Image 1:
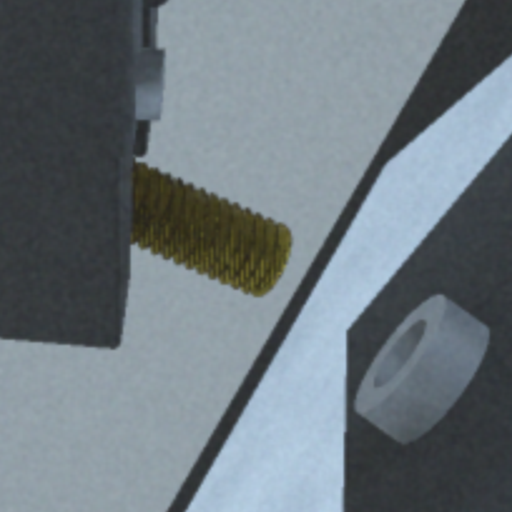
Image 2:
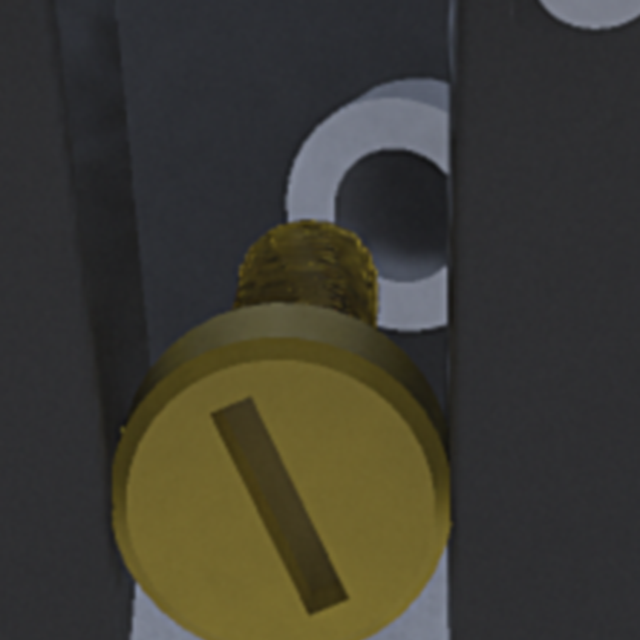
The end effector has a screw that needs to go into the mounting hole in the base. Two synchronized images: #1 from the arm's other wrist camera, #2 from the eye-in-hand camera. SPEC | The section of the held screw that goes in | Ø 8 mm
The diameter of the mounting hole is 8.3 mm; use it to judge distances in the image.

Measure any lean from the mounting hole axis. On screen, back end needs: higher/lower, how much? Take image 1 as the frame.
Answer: Higher, 11°
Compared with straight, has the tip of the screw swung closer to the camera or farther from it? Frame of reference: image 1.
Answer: farther
